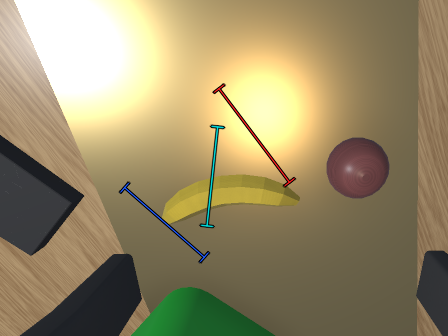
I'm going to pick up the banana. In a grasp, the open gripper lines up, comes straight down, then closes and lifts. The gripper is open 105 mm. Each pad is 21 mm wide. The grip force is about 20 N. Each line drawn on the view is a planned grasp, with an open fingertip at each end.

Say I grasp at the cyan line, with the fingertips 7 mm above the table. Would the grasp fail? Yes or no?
No
